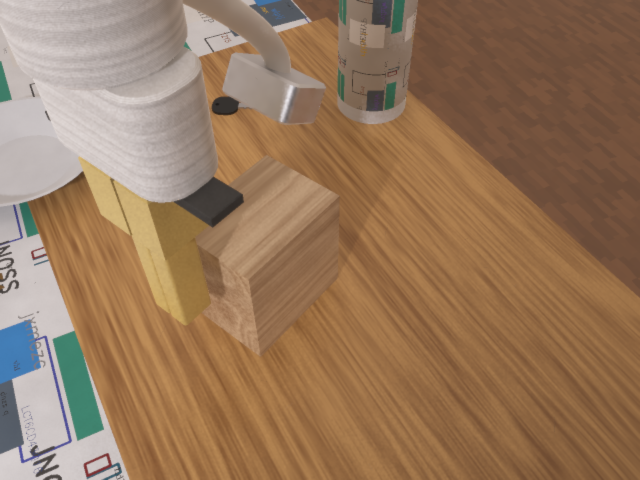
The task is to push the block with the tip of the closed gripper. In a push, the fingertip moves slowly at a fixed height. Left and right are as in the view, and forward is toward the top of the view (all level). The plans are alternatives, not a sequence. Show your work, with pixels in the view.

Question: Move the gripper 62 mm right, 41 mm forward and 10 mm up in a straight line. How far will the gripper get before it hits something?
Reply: Path of the gripper's tip: (183, 303) to (286, 241)
Height above the table: 67 mm to 76 mm
After 18 mm, a finger hits the block at (218, 275).
Answer: About 18 mm

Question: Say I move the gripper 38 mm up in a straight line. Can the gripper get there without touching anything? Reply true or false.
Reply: Path of the gripper's tip: (183, 303) to (172, 264)
Height above the table: 67 mm to 105 mm
Nothing is in the way.
Answer: true

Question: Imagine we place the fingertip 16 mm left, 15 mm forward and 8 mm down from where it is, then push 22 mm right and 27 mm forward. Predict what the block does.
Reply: Center of mass: (263, 255)
Path: (164, 290) to (204, 257)
Looking along the push, its line passes 22 mm left of the center of mass.
Pushing on the left turns it clockwise.
Answer: It slides, and turns clockwise by about 5° (seen from above).
